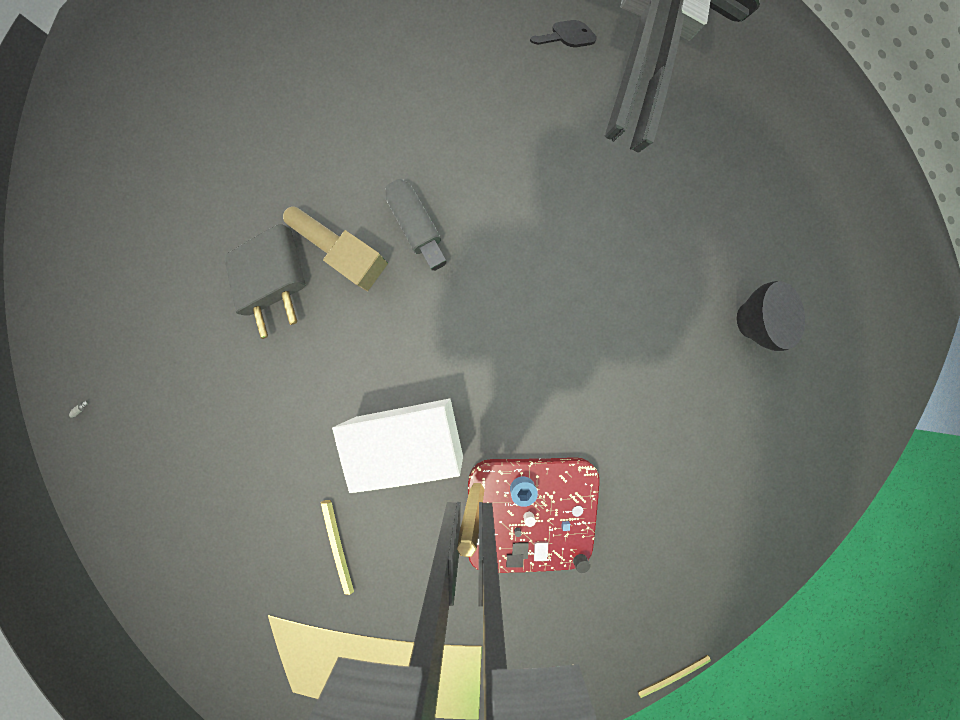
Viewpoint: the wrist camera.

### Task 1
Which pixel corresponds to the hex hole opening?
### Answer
[524, 494]
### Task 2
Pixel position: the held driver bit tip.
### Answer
[477, 488]
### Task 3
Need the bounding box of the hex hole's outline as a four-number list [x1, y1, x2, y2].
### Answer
[517, 488, 531, 500]
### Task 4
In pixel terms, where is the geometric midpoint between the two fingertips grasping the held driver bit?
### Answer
[469, 521]
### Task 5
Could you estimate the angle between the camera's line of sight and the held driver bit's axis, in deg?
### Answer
20
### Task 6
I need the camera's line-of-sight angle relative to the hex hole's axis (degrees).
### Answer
21
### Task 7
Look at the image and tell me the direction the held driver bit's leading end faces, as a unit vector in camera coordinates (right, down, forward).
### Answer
[0.05, 0.00, 1.00]
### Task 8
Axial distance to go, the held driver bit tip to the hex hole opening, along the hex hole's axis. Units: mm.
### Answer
0.3 mm
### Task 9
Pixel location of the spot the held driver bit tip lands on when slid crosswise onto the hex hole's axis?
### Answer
[524, 494]
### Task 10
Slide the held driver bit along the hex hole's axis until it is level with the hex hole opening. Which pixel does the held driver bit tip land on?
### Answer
[477, 488]
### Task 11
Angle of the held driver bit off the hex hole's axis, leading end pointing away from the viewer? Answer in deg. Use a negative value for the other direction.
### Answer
+1
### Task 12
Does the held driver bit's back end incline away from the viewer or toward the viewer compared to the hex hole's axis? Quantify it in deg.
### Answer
1° toward
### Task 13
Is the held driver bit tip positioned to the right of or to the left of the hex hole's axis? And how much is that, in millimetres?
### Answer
20.6 mm left
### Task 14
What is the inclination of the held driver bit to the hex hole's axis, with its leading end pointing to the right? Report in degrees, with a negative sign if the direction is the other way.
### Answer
+3
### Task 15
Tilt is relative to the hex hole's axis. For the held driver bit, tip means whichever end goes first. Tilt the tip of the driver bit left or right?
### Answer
Left
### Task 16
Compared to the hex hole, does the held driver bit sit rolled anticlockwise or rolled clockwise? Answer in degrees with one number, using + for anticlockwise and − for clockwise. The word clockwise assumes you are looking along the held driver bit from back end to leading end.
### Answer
0
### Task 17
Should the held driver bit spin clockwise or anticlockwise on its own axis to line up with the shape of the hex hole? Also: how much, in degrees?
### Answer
0°
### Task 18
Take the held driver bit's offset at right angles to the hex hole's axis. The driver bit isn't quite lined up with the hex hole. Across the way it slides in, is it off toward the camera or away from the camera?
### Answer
toward
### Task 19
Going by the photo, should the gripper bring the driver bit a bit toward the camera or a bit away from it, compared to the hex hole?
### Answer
A bit away from the camera, 6.7 mm.
